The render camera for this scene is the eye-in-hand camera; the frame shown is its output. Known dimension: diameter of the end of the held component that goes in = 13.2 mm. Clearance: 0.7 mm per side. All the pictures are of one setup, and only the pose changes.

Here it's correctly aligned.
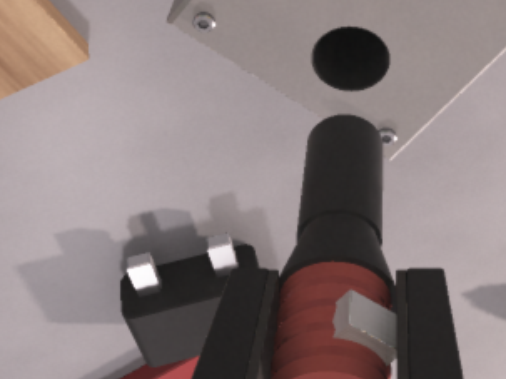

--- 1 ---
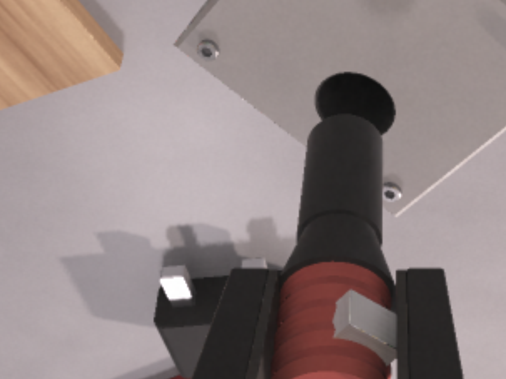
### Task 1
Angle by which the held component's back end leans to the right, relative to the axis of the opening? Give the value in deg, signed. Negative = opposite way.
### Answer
12

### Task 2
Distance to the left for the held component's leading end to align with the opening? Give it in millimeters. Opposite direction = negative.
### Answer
0.9

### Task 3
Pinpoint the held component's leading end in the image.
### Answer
(345, 142)

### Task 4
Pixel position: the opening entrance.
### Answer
(354, 106)

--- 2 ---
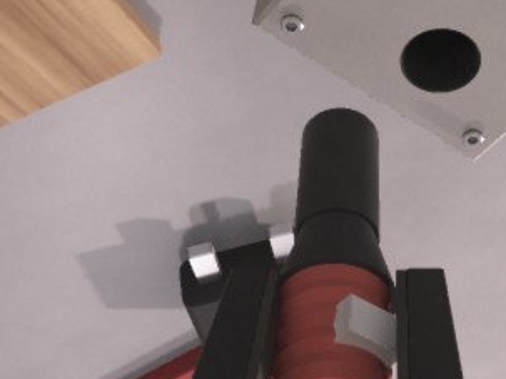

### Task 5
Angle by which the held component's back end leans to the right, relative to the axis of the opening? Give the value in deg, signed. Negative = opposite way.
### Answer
1

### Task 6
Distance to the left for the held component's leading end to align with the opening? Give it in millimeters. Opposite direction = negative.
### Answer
-18.2

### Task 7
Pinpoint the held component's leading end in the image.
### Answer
(340, 135)

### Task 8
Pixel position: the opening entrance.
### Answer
(440, 61)

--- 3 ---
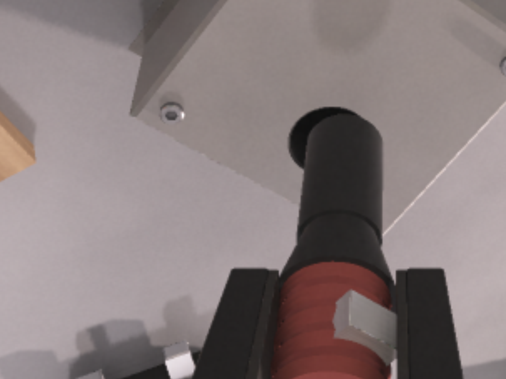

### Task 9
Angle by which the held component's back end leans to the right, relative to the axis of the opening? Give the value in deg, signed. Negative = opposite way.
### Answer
-7

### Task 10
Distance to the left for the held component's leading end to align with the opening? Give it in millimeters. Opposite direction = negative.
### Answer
2.8

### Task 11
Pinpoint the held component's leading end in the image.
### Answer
(345, 142)

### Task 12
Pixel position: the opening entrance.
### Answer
(329, 141)

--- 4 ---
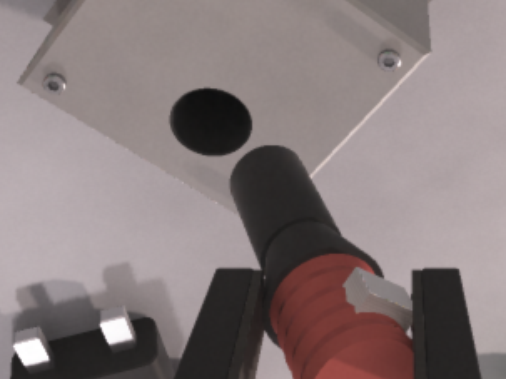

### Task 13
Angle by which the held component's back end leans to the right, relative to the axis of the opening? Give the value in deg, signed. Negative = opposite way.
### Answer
18

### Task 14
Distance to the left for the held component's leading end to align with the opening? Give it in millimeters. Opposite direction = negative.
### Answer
11.9

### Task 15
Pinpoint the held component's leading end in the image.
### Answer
(266, 177)

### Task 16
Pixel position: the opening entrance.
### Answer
(210, 122)
